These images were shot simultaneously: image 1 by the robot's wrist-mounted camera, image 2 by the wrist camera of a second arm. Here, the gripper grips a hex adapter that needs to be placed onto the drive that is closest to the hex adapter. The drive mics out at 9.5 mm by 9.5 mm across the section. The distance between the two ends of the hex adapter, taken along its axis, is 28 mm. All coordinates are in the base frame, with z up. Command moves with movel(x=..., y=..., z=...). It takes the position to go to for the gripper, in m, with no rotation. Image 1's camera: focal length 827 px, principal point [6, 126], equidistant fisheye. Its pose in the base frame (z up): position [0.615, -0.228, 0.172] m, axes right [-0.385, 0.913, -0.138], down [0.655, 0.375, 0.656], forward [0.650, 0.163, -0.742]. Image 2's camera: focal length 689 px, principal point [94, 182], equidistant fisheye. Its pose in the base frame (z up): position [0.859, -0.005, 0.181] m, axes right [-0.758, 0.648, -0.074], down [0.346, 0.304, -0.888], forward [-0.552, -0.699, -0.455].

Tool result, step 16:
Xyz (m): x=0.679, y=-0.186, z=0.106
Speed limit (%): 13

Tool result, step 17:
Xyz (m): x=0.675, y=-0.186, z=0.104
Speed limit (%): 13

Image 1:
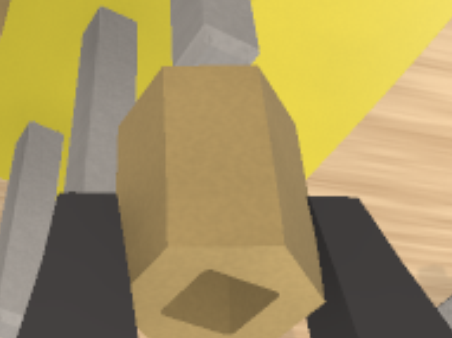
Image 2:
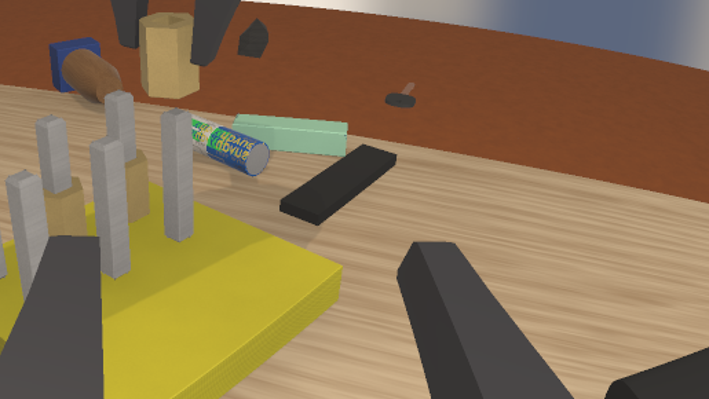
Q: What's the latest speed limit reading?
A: 13%
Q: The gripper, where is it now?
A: x=0.675, y=-0.186, z=0.104
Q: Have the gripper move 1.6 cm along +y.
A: movel(x=0.675, y=-0.170, z=0.104)
